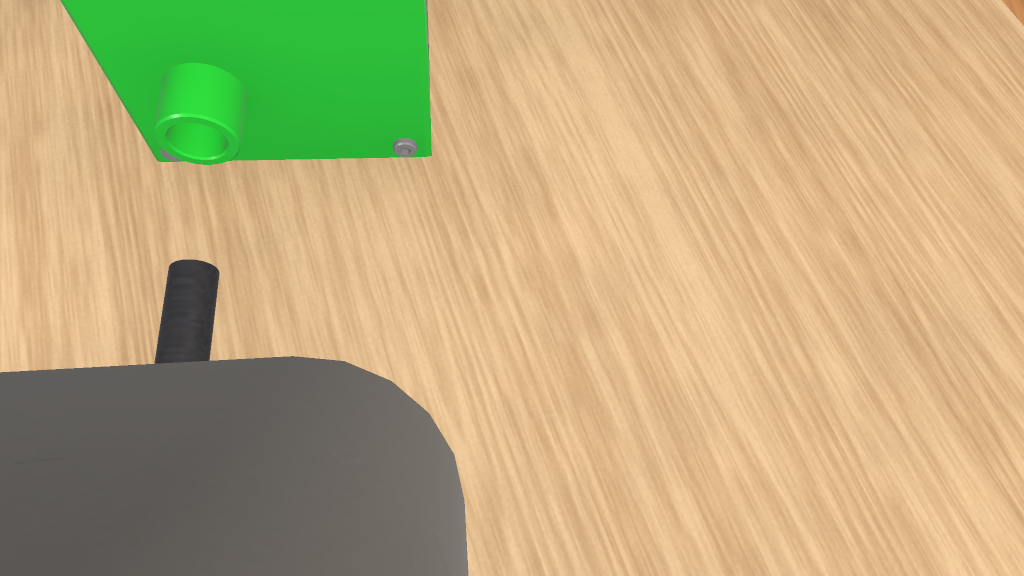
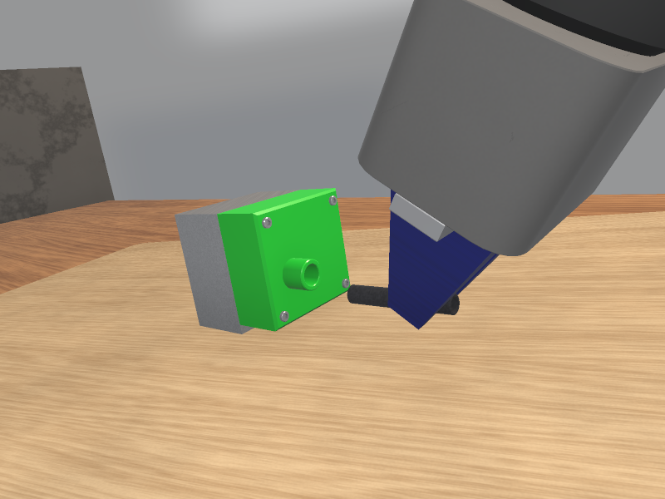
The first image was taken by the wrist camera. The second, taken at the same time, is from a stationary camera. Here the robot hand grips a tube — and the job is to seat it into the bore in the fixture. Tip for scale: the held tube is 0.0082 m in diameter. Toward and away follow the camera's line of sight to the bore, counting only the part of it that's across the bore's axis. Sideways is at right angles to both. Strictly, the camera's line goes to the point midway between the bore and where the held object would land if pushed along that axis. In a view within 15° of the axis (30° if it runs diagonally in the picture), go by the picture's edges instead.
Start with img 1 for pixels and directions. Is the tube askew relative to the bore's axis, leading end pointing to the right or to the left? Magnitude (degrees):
0°
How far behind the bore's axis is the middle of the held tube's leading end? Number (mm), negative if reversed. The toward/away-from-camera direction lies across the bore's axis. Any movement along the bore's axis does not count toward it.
6.6
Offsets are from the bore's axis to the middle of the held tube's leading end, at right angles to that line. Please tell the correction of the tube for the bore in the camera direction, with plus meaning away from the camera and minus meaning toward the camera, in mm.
-6.6 mm
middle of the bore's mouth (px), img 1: [197, 142]
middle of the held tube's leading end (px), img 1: [194, 270]
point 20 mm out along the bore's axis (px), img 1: [183, 238]
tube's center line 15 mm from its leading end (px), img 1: [183, 351]
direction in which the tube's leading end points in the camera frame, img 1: [-0.08, -0.89, 0.45]
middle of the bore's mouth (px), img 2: [312, 275]
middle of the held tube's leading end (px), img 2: [352, 293]
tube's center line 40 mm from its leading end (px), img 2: [436, 302]
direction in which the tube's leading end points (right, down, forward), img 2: [-0.77, -0.03, 0.63]
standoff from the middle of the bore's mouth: 22.3 mm
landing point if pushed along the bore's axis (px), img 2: [314, 289]
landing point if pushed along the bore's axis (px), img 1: [208, 165]
